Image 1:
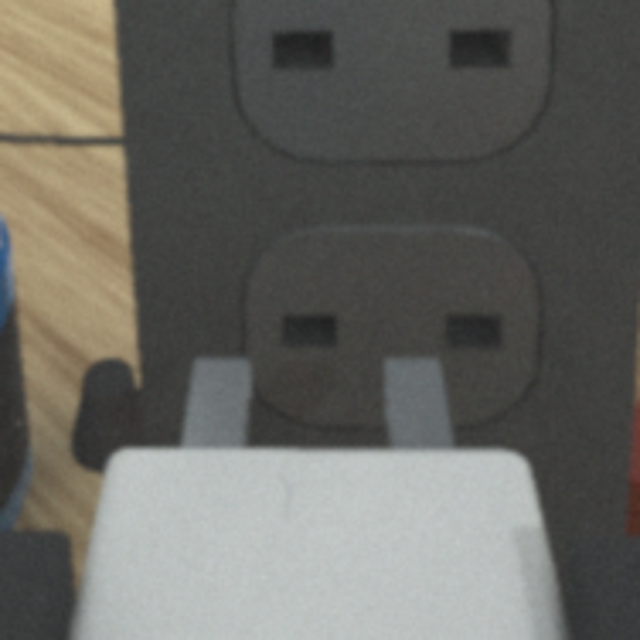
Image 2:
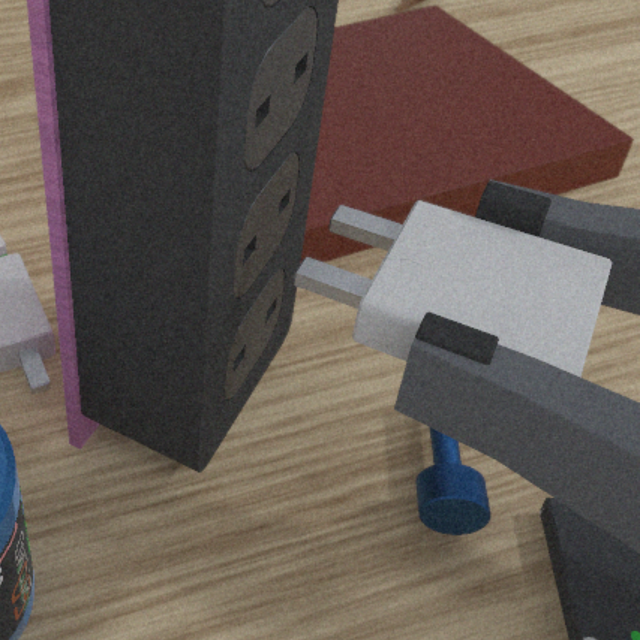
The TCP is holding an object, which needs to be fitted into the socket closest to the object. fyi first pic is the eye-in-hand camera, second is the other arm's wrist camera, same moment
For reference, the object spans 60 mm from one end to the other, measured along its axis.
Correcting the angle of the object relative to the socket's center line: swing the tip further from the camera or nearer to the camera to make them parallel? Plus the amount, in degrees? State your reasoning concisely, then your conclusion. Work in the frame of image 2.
If it were straight, the object would be seen about 78° from end-on
It's seen about 78° from end-on
Its tail end leans 78 - 78 = 0°
Final answer: 0°

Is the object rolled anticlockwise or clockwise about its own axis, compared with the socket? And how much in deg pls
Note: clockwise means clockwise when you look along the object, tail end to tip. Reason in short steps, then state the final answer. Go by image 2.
Across its tip, its midline runs from [315, 249] to [317, 236]
Matched to the socket, that would run from [315, 249] to [317, 236]
So it's rolled about 0°
Final answer: 0°

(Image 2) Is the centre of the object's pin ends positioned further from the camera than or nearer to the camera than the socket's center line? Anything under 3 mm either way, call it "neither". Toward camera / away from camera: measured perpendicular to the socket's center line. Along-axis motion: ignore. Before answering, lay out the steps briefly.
Image 2: tip at [316, 243], socket at [267, 225]
Image 1: tip at [316, 370], socket at [391, 331]
Let g be the gap along the axis, d the offset away from image 2's camera, and s the offset downward in image 2
s ≈ 0.2 mm
In image 2 it looks 12.2 mm out along the axis: 0.96 g + 0.26 d = 12.2
In image 1 it looks -9.1 mm across the axis (right is positive): 0.69 d - 0.73 s = -9.1
Solving: g = 16.2 mm, d = -13.0 mm
Final answer: nearer
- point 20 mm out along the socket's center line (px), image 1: [404, 458]
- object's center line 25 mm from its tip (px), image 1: [317, 577]
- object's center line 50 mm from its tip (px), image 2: [538, 319]
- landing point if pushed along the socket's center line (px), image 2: [254, 221]
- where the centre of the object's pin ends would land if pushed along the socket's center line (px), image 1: [316, 276]
